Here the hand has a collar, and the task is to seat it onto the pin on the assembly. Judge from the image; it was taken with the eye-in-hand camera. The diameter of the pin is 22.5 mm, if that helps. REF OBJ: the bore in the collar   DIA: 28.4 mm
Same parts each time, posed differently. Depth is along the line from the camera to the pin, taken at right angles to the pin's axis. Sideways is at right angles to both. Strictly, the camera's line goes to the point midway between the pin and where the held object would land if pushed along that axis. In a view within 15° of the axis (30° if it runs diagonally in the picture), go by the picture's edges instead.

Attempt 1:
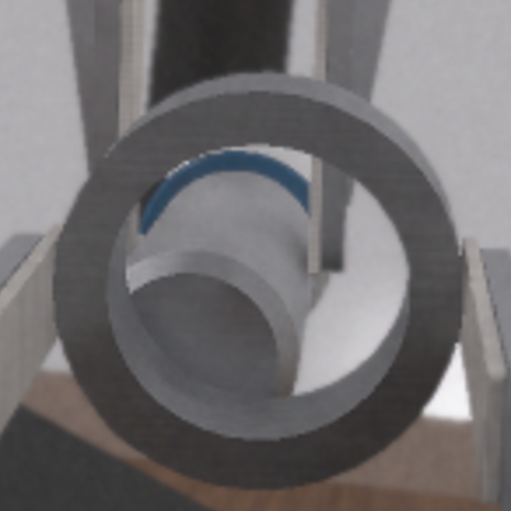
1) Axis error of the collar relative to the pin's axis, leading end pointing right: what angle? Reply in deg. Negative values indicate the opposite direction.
0
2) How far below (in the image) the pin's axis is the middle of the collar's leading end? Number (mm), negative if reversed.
-10.7
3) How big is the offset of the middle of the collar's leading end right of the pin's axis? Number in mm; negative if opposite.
8.1

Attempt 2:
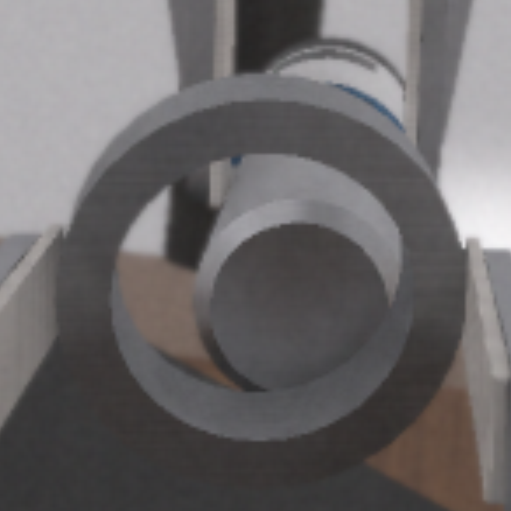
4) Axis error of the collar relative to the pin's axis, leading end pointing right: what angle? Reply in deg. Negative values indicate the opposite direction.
-7
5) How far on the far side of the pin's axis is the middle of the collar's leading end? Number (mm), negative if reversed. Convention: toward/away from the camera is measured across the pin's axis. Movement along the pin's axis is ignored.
-5.5
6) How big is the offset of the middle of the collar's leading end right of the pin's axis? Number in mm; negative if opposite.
-4.9

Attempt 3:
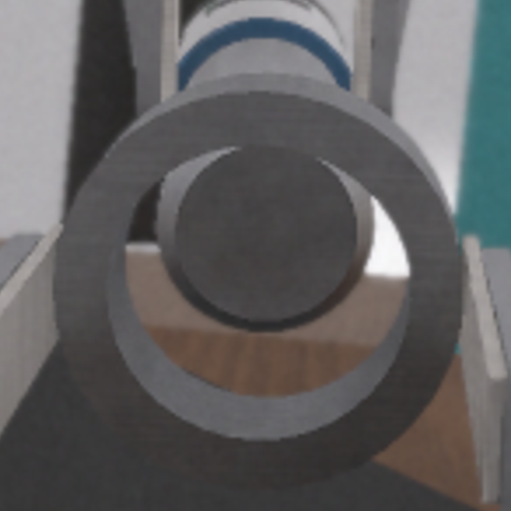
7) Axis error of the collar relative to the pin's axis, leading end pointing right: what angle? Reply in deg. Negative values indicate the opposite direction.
5
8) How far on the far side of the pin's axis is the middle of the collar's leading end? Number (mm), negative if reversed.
2.5
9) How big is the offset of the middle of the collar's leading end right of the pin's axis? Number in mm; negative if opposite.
-0.1

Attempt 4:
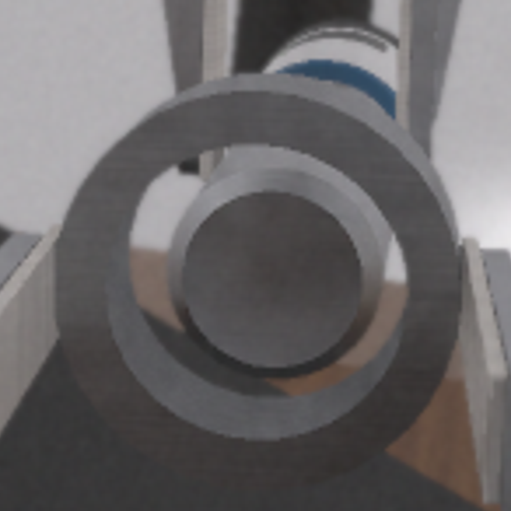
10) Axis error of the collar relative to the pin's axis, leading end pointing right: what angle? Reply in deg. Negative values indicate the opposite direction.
0
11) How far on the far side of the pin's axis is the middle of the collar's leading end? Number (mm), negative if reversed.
-2.2
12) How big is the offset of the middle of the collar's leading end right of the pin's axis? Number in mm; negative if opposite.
-0.9

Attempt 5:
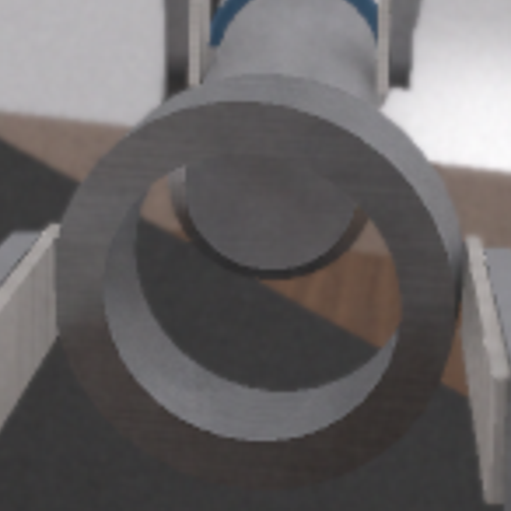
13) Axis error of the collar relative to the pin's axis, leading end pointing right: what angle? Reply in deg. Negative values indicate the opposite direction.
7
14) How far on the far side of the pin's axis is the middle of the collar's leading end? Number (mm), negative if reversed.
3.7
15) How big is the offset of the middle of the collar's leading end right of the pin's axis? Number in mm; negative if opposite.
1.7

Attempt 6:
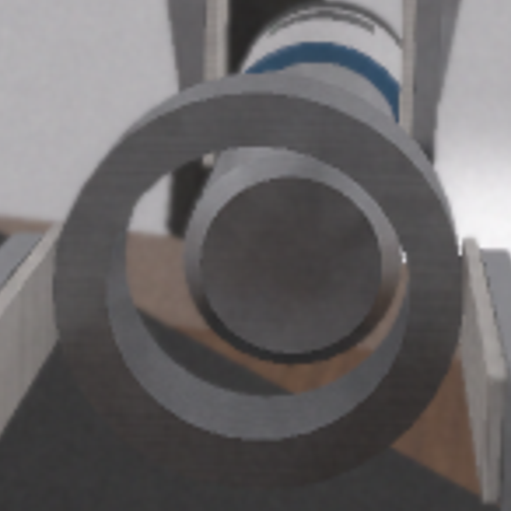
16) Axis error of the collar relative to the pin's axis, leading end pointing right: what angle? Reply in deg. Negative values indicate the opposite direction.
0
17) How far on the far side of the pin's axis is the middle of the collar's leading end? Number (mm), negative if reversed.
-0.3
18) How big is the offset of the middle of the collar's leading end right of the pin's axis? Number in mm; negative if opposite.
-2.5

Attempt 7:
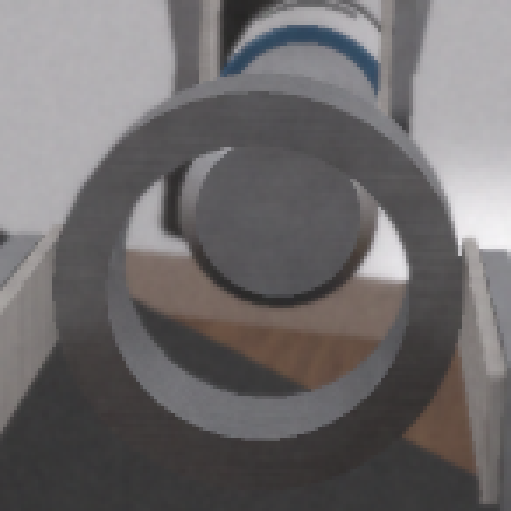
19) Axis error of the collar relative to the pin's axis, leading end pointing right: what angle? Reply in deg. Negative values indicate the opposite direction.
0
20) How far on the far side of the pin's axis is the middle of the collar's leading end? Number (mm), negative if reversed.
0.0
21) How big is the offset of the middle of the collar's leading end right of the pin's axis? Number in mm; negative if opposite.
0.0

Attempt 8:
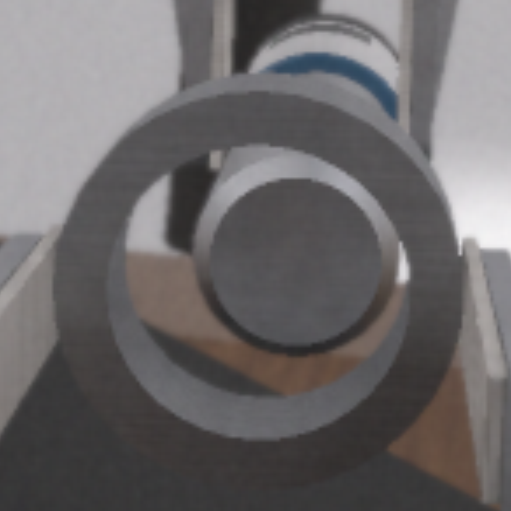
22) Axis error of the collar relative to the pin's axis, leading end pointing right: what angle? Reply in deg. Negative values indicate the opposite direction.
0
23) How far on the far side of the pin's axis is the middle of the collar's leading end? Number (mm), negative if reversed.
-2.4
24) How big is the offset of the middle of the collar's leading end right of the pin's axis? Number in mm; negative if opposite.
-2.9
